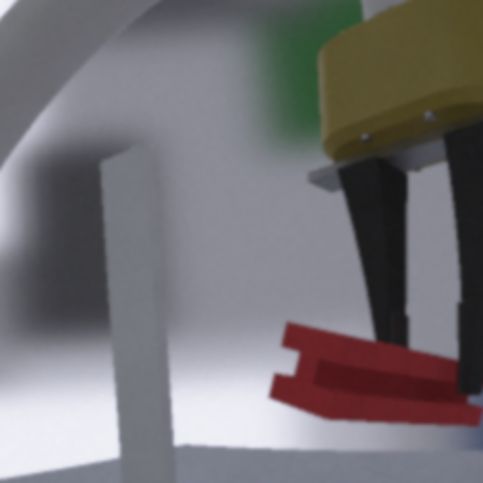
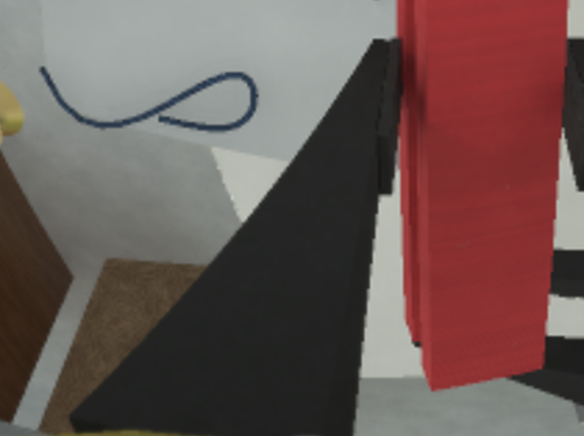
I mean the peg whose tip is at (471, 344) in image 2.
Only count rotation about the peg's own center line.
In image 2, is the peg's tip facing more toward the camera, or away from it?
away

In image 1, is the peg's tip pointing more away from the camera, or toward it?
toward

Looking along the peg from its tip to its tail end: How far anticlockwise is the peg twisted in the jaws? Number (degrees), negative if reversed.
-15
